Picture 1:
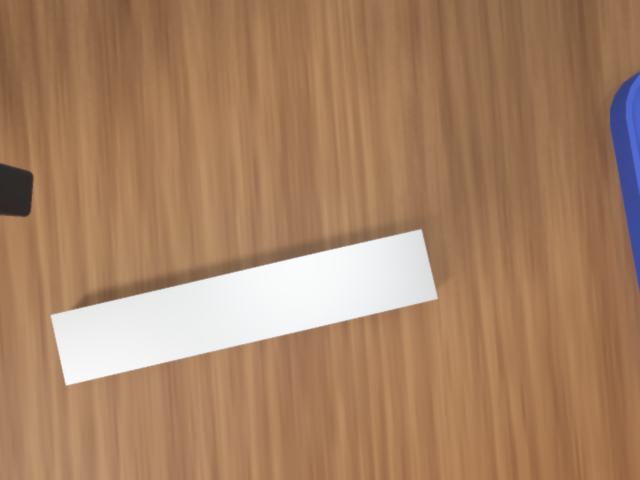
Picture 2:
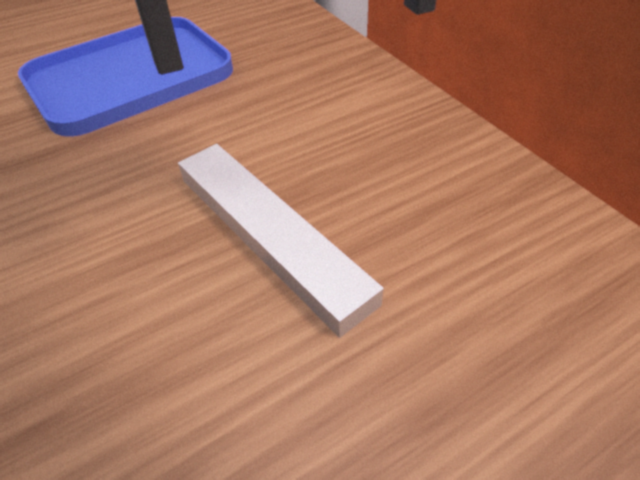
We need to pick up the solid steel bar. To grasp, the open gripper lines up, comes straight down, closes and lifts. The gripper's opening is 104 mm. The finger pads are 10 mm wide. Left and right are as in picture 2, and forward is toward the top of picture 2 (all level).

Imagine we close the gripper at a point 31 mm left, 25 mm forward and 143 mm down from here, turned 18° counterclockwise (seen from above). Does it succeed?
Yes.
